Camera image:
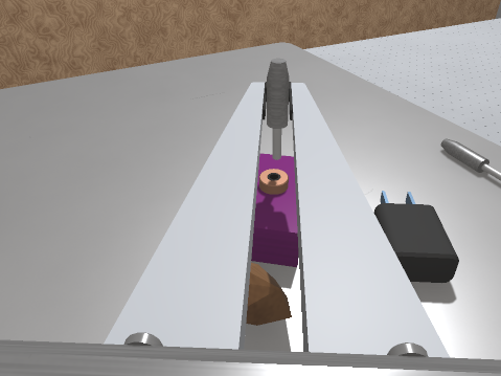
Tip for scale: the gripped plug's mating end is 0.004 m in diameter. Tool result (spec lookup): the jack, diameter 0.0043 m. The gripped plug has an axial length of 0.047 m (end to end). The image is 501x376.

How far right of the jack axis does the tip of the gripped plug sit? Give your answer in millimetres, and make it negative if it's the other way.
1.2
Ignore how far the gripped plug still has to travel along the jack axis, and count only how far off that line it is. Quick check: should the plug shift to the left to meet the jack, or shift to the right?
It should shift to the left.
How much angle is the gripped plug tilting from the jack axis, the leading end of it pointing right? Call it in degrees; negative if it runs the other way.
0
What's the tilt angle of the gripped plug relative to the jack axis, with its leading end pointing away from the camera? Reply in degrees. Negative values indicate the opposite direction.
0
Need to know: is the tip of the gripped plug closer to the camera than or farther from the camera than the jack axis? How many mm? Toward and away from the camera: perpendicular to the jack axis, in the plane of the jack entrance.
Farther, 0.8 mm
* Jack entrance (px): x=273, y=176
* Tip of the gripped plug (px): x=276, y=158
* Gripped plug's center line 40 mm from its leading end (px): x=278, y=76
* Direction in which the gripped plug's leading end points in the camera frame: [0.01, 0.87, 0.50]
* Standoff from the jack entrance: 9.9 mm
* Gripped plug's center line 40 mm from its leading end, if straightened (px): x=278, y=76
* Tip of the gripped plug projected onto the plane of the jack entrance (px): x=276, y=175
